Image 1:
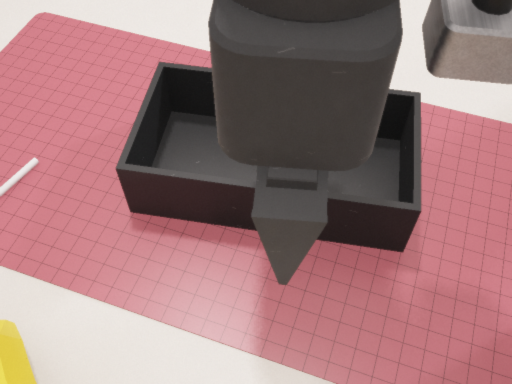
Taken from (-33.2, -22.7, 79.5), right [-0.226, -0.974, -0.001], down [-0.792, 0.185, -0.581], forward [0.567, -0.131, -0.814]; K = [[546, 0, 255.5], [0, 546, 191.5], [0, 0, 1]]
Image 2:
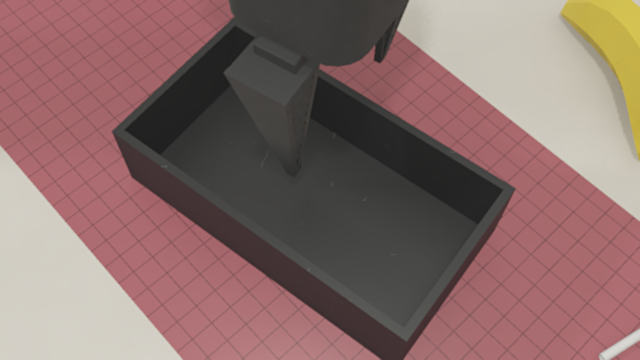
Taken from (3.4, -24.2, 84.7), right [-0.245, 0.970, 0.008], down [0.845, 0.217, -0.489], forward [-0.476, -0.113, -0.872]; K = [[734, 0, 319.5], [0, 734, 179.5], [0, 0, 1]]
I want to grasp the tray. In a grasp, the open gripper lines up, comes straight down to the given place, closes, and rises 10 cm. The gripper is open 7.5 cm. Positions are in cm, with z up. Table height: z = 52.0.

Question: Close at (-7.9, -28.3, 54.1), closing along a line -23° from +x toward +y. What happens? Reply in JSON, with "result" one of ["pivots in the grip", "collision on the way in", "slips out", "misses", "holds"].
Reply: {"result": "holds"}
